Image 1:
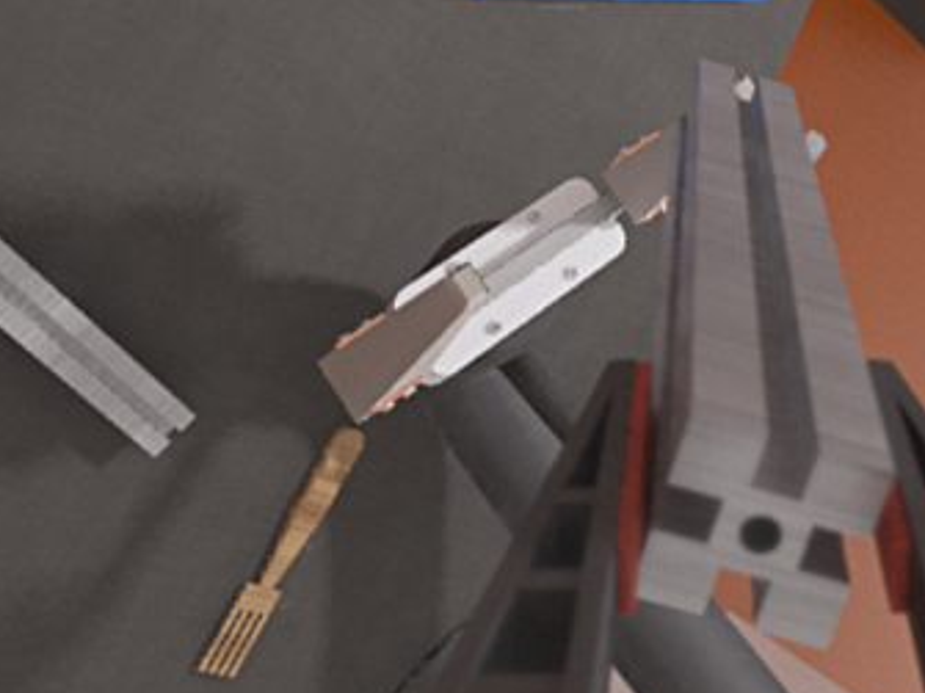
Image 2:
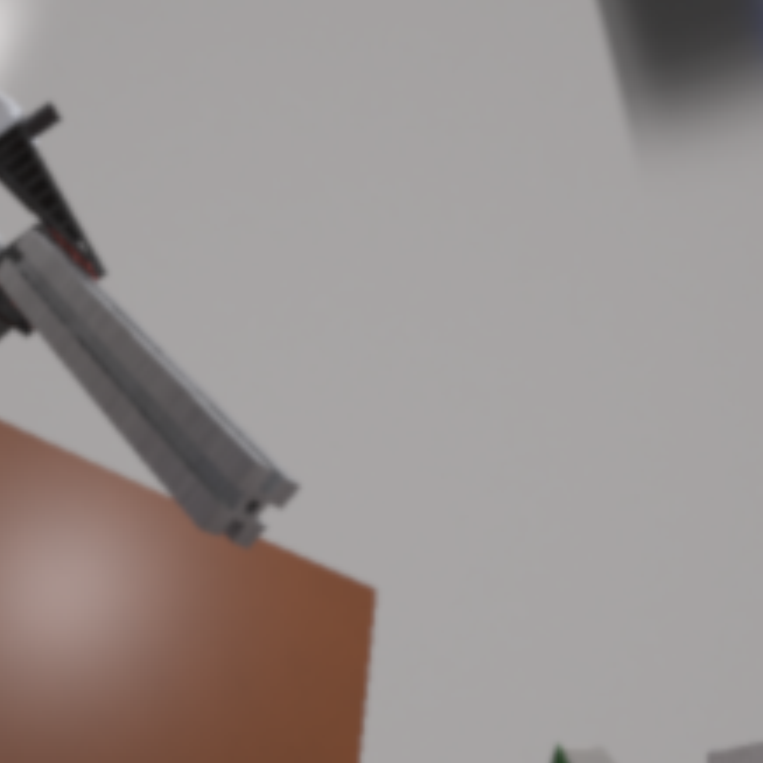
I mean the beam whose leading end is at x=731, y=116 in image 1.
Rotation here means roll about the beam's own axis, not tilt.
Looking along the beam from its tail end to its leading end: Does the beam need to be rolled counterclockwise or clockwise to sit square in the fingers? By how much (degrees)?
counterclockwise, 18°
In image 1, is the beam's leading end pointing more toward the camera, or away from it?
away
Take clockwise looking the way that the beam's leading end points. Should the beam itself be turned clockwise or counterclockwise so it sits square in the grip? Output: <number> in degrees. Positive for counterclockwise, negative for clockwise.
18
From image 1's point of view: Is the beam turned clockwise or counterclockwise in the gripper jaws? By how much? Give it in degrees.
clockwise, 18°
